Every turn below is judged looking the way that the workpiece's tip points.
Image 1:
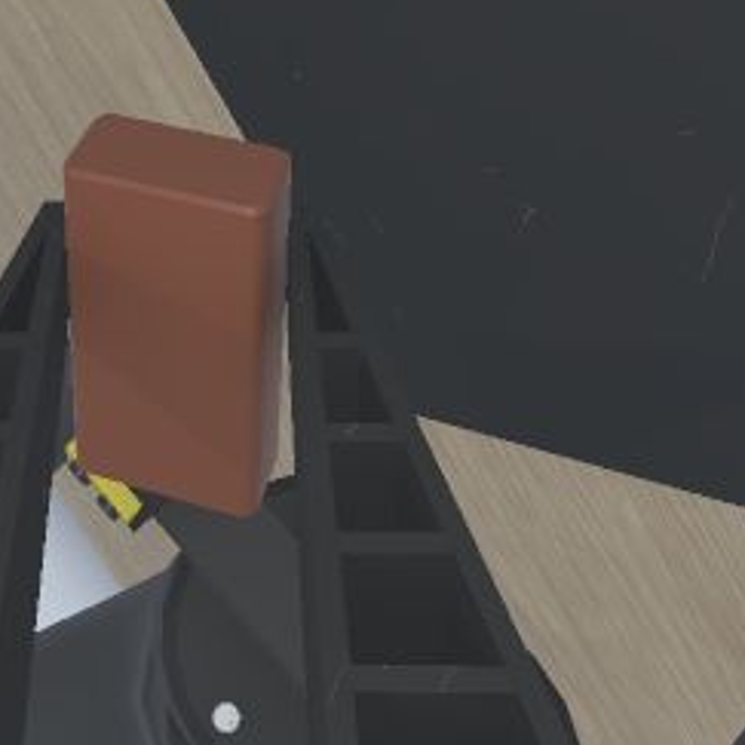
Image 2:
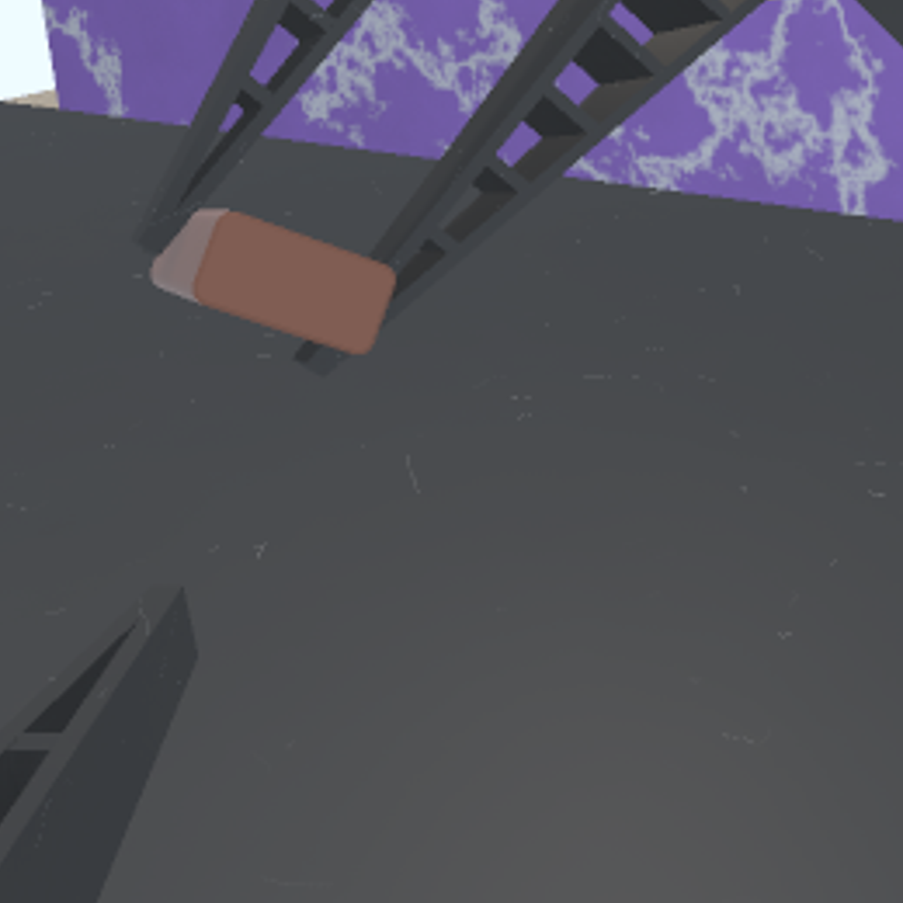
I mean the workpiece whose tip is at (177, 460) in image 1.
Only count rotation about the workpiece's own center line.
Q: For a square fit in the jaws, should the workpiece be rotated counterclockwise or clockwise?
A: Counterclockwise
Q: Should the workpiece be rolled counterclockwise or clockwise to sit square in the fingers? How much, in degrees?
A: Counterclockwise, 18°
